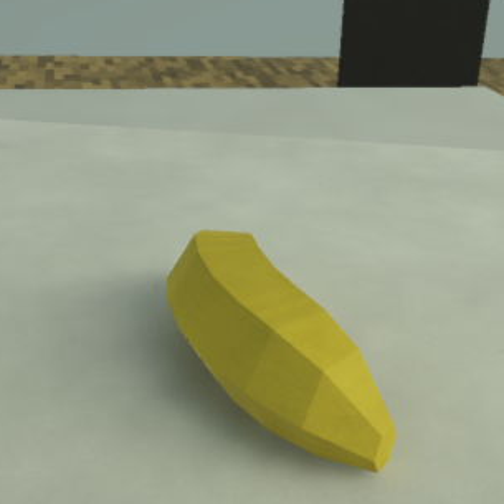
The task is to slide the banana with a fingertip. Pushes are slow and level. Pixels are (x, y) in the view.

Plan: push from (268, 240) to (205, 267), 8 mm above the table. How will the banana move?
It slides, and turns counterclockwise by about 10° (seen from above).
